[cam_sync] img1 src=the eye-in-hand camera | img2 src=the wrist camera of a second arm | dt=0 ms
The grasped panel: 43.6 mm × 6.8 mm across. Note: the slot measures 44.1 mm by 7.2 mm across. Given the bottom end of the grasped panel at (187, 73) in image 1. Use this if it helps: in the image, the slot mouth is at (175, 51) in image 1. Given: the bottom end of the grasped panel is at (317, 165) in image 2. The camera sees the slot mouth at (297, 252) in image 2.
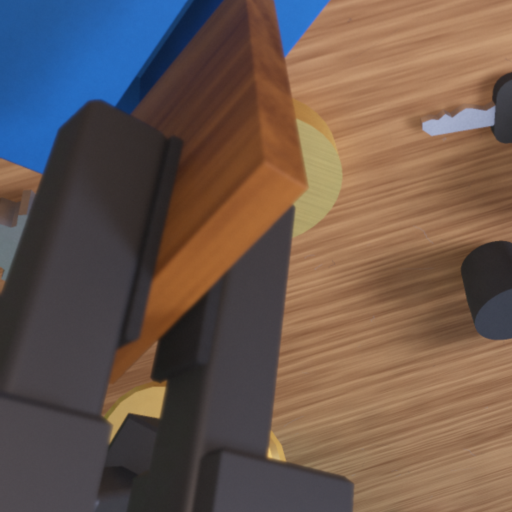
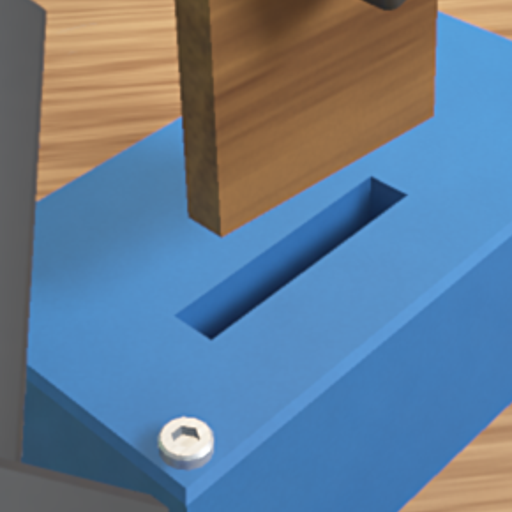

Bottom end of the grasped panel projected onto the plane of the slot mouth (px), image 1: (185, 37)
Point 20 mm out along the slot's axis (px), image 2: (299, 140)
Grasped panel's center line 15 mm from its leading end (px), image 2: (316, 74)

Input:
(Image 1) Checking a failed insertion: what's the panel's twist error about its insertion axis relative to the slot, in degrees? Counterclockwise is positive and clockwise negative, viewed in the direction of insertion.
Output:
-4°

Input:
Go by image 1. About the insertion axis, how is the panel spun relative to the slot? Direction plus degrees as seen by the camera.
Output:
CW 4°

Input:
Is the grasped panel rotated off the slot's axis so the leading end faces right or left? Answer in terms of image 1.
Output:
Right

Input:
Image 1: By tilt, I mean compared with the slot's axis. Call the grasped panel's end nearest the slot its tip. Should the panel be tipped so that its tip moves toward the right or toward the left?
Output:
Its tip should move toward the left.
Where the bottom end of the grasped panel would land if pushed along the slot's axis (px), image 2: (315, 240)
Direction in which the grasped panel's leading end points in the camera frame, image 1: [-0.22, -0.64, 0.73]

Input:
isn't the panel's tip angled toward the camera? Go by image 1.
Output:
no

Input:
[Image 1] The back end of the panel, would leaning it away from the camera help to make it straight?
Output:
Yes

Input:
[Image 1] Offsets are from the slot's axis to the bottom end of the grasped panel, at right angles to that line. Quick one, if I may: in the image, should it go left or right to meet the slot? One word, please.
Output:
left

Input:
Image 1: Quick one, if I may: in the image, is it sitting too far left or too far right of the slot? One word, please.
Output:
right
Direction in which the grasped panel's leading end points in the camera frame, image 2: [0.06, 0.90, 0.43]

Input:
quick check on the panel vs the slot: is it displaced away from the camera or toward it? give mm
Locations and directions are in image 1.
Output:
toward the camera, 3 mm

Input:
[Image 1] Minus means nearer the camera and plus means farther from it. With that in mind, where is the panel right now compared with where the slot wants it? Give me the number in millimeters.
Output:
-3 mm
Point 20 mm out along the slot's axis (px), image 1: (176, 105)
